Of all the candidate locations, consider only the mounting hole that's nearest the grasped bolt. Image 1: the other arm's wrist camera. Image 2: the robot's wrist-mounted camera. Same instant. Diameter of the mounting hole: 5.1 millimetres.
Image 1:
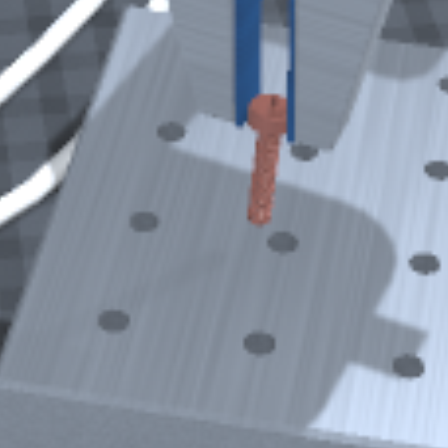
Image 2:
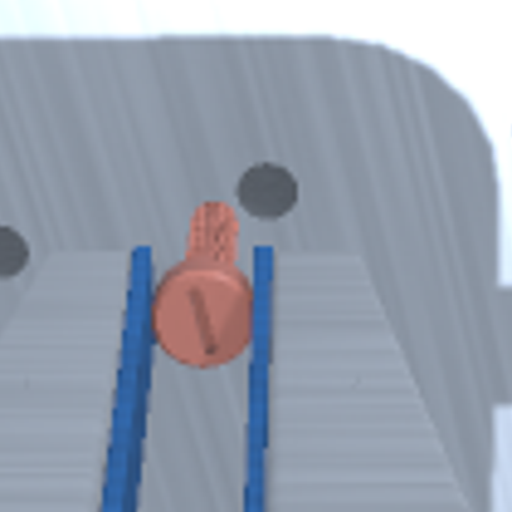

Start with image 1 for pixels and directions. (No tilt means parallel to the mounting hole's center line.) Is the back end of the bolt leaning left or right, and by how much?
Right, 3°
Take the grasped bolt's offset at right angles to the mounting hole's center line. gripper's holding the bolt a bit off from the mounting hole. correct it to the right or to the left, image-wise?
to the right
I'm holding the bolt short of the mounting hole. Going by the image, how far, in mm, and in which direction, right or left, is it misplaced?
4.3 mm, left
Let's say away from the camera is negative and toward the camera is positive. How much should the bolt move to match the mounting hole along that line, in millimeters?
+0.7 mm
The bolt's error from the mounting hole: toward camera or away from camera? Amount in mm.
Away from camera, 0.7 mm.
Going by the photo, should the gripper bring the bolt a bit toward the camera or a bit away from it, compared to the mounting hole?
A bit toward the camera, 0.7 mm.
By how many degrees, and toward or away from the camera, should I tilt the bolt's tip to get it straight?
7 degrees, away from the camera.
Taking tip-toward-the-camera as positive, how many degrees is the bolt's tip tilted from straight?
7 degrees
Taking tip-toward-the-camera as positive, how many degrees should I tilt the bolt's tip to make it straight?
-7 degrees
